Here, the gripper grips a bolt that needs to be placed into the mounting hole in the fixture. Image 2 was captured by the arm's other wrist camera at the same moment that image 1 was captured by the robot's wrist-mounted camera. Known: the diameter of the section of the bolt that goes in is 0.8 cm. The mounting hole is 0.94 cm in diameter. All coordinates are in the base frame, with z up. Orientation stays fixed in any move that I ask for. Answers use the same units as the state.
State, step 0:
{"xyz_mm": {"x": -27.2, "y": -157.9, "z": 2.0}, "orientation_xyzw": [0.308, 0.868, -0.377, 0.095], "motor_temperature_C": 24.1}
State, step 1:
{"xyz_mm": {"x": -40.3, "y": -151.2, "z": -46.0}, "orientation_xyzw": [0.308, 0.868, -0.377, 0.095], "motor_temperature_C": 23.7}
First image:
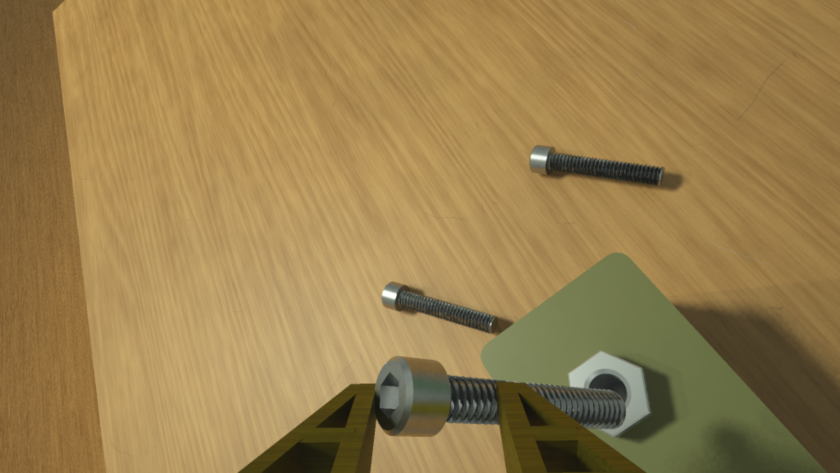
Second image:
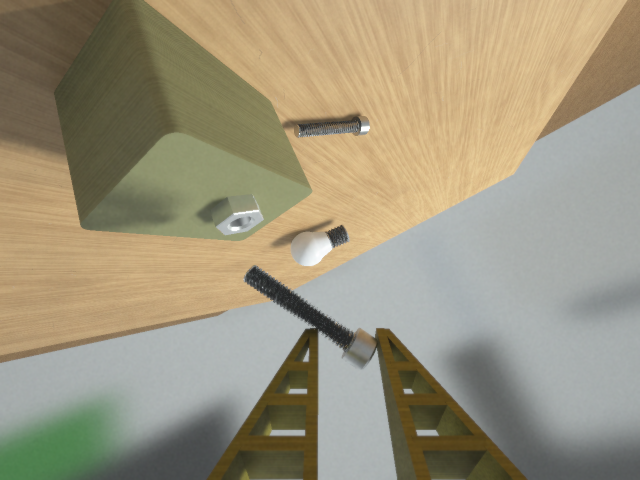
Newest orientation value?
[0.308, 0.868, -0.377, 0.095]

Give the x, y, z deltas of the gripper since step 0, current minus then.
{"x": -13.1, "y": 6.7, "z": -48.0}
